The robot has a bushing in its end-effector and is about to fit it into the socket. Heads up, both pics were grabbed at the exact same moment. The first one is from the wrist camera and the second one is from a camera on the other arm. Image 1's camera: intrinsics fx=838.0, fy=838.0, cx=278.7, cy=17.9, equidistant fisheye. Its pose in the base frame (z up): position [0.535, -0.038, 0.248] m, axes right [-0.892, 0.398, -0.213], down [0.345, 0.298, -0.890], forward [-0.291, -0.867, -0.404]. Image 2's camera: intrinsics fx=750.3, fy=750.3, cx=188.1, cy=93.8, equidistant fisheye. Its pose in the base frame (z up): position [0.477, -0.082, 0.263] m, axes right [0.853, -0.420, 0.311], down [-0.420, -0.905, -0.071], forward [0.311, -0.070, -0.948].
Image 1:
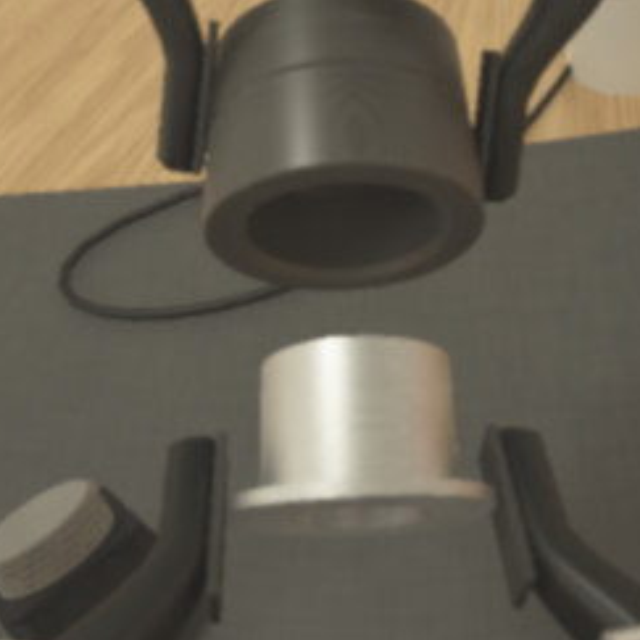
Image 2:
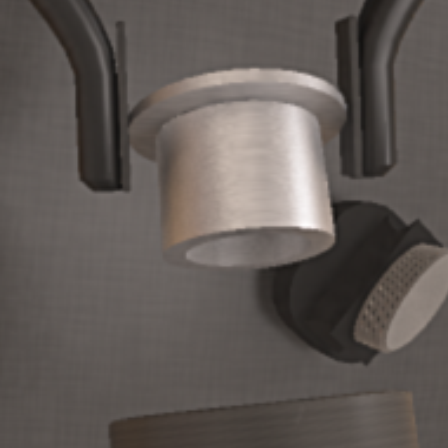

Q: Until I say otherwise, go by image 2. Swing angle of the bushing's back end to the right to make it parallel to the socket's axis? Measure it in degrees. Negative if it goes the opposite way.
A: -1
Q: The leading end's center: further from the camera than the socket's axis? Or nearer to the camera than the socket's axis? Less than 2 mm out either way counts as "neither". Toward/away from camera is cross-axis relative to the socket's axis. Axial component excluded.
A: Nearer
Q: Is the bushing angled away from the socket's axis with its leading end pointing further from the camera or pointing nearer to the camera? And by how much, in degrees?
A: Further, 1°
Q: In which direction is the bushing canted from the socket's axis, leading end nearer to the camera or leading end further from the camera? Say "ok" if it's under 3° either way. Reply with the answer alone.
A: ok
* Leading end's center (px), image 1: (355, 369)
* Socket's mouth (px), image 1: (344, 237)
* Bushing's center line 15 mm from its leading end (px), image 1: (359, 469)
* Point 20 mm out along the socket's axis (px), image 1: (349, 353)
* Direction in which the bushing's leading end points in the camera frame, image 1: [0.01, -0.73, 0.68]
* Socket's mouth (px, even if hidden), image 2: (260, 411)
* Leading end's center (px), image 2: (249, 250)
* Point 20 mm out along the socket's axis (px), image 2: (247, 287)
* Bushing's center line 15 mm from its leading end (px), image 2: (240, 160)
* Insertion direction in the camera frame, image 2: [0.08, 0.88, -0.46]
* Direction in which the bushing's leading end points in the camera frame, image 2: [0.07, 0.90, -0.44]
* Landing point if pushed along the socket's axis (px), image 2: (265, 409)
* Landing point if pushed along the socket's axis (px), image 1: (348, 220)
